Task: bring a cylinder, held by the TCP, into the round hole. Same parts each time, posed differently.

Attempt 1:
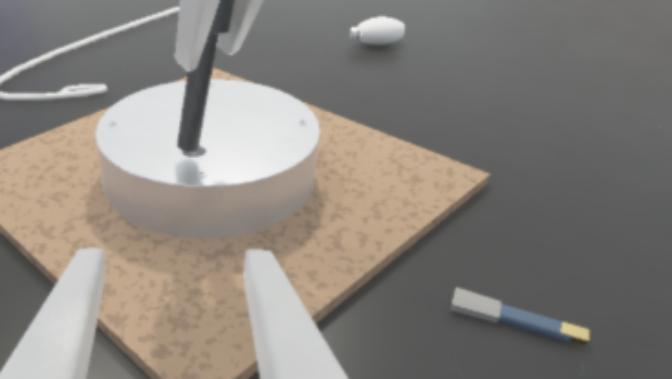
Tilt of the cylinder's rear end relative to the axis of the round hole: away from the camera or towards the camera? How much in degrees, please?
away, 9 degrees
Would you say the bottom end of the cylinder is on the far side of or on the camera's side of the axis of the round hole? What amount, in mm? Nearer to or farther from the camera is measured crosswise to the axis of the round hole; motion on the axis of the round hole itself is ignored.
camera's side, 7.8 mm
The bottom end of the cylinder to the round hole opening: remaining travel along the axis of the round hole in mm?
5.9 mm

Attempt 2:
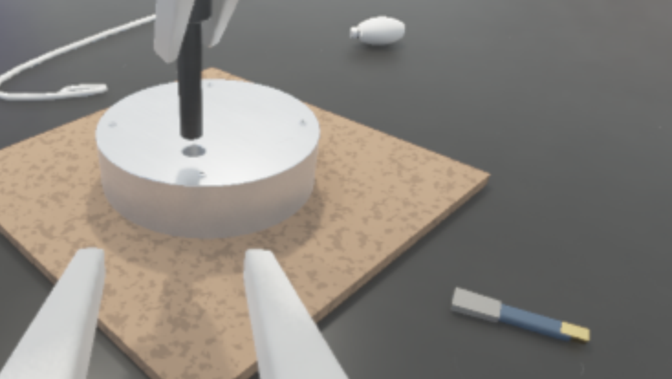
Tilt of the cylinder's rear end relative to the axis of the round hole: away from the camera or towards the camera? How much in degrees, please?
0 degrees
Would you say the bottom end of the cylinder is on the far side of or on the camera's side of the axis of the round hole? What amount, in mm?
camera's side, 8.2 mm
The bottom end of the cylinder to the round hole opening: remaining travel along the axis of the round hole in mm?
12.2 mm

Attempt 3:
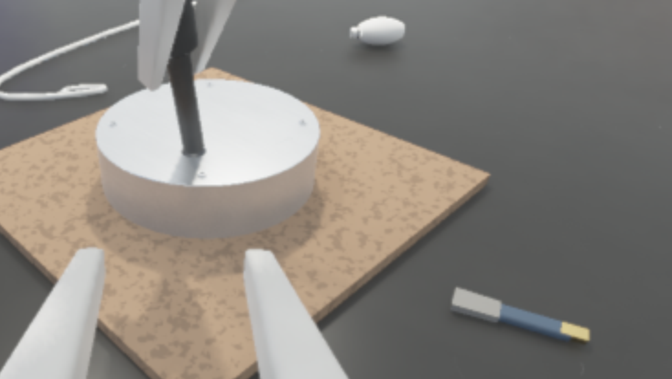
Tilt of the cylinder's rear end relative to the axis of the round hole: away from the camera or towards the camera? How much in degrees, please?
towards, 9 degrees
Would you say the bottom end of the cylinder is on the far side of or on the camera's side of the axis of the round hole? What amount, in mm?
far side, 0.1 mm
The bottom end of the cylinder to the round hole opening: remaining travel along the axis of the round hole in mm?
1.5 mm

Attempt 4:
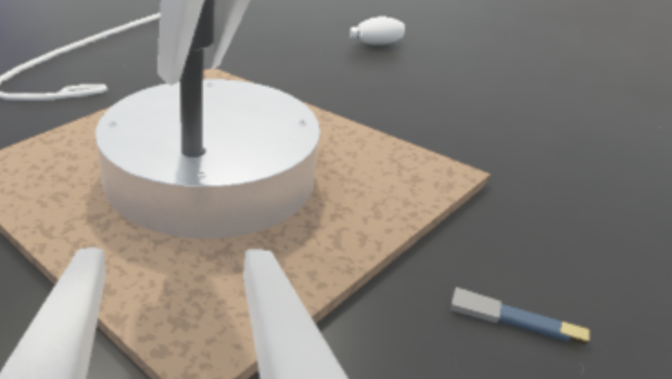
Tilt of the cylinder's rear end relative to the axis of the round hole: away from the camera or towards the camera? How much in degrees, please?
towards, 2 degrees
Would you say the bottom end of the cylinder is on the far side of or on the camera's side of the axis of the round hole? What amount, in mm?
camera's side, 1.6 mm
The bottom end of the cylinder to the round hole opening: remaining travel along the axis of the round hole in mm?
0.5 mm

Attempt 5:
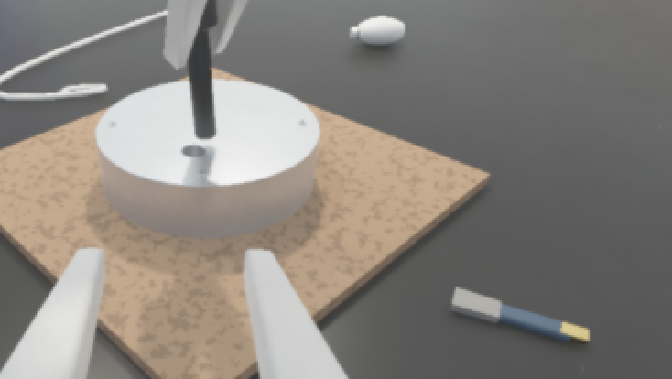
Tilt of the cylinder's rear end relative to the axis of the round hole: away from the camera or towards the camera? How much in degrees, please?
towards, 1 degree
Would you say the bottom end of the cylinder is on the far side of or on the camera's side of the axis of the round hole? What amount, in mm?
far side, 4.7 mm
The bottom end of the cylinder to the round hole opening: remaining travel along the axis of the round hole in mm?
5.2 mm
